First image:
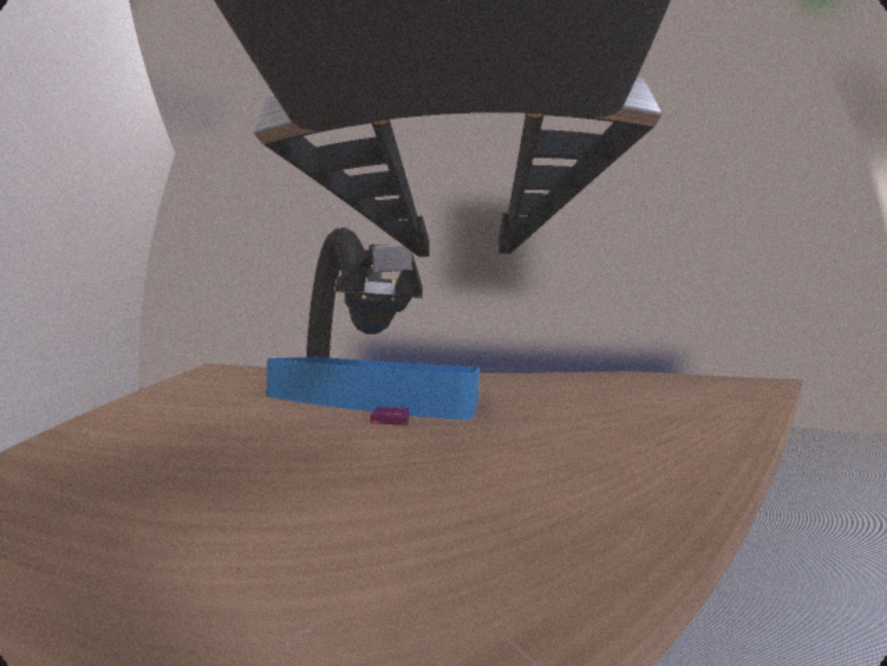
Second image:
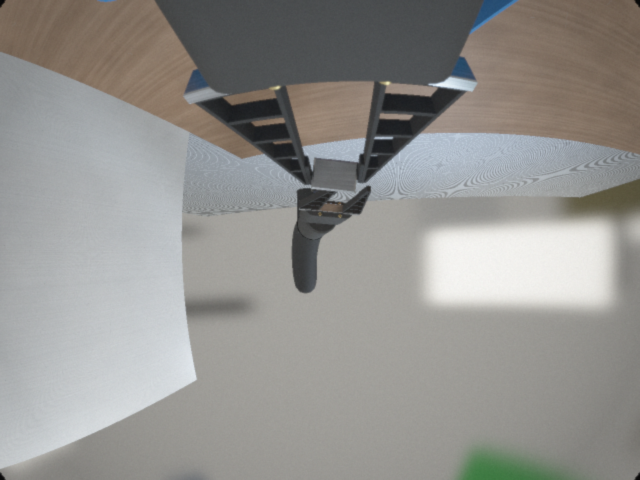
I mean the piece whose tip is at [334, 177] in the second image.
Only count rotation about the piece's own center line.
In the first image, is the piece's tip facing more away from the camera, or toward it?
toward
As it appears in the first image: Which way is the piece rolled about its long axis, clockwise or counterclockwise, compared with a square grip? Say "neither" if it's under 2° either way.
counterclockwise
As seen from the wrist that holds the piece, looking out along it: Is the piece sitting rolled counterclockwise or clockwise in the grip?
clockwise
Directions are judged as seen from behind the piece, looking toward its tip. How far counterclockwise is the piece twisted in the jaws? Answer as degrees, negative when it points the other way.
-8
